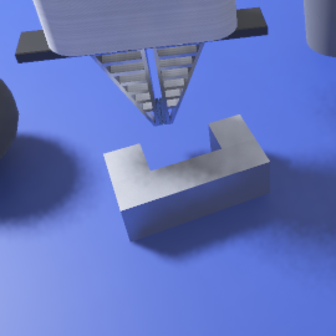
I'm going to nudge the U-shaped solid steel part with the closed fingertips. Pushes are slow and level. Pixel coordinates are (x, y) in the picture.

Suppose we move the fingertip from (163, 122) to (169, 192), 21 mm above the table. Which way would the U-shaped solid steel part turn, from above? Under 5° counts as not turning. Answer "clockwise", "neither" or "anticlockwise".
anticlockwise
